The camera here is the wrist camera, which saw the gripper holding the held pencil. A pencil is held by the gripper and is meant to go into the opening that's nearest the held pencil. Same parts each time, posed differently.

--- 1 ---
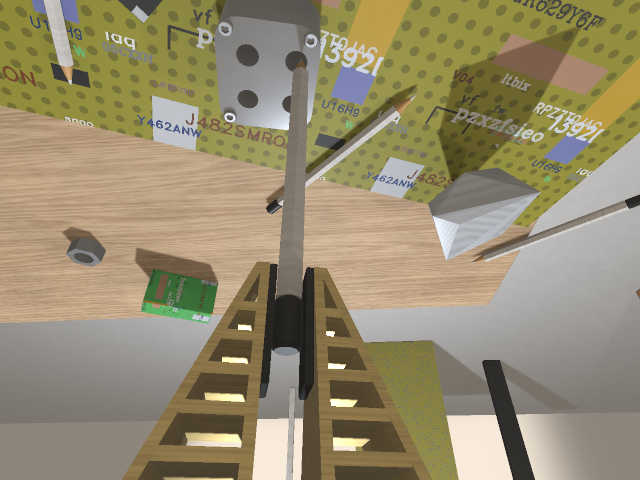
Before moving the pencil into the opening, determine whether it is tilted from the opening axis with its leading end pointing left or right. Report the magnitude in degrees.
0°
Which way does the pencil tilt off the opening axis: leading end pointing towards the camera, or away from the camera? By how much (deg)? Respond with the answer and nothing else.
0°
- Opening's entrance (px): (296, 62)
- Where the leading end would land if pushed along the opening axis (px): (301, 57)
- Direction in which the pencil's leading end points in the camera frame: [0.00, -0.79, 0.61]

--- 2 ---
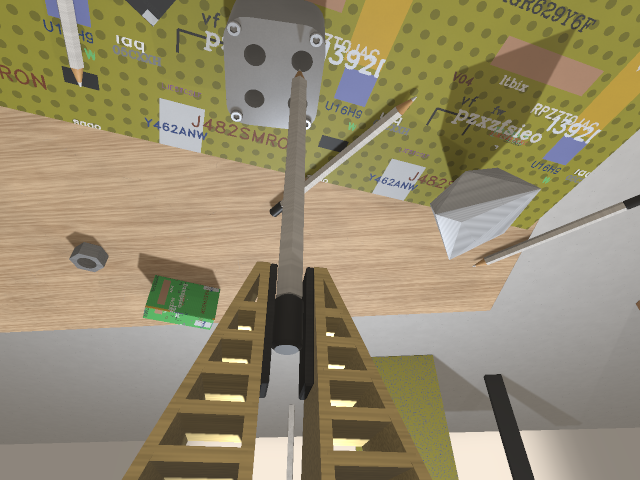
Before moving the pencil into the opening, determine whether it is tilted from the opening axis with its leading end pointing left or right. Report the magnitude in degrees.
0°
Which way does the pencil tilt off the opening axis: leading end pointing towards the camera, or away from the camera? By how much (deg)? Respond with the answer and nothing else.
0°
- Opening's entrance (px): (302, 61)
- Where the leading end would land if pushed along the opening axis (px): (300, 61)
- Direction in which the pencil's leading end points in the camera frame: [-0.01, -0.77, 0.64]

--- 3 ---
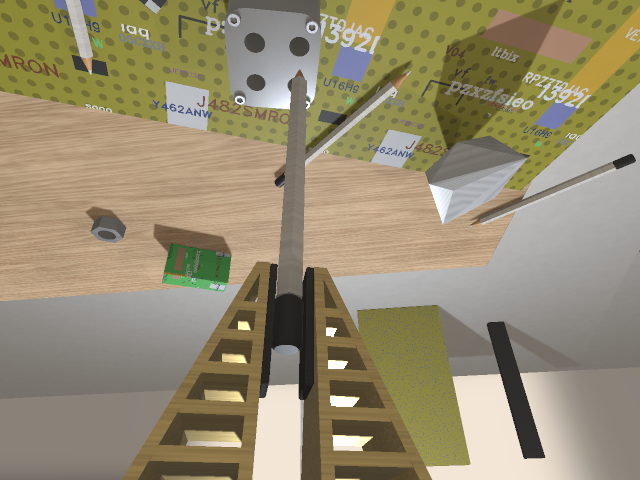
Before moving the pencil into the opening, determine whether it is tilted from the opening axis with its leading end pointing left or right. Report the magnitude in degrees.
Right, 1°
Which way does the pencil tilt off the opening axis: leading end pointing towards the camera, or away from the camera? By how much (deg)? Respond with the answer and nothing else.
Away, 7°
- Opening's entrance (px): (299, 46)
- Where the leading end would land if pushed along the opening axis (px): (299, 41)
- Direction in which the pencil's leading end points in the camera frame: [-0.01, -0.77, 0.64]

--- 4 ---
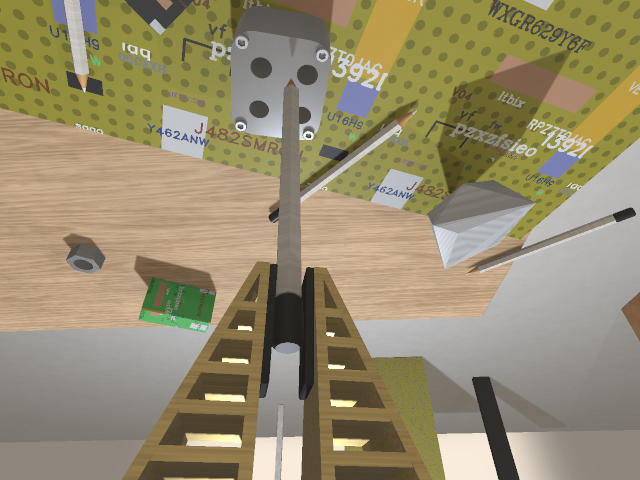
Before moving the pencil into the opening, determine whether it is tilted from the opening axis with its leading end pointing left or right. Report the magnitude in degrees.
Left, 2°
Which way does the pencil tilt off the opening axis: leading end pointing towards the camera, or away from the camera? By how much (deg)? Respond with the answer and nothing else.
Away, 2°
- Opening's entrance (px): (307, 75)
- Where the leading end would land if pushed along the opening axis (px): (291, 72)
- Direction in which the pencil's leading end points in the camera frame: [-0.04, -0.74, 0.67]

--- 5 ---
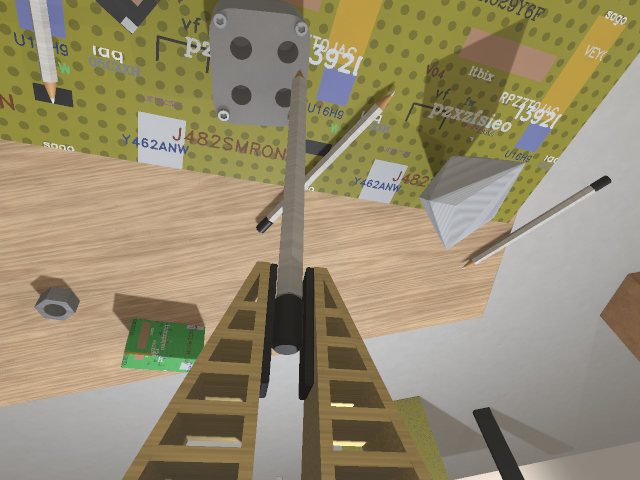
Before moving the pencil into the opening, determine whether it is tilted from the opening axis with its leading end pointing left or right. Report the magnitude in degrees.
Right, 10°
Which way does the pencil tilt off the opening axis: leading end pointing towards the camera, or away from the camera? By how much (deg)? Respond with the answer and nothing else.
Towards, 6°
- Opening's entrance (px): (288, 52)
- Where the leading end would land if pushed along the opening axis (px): (296, 59)
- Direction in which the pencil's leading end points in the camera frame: [-0.01, -0.77, 0.64]
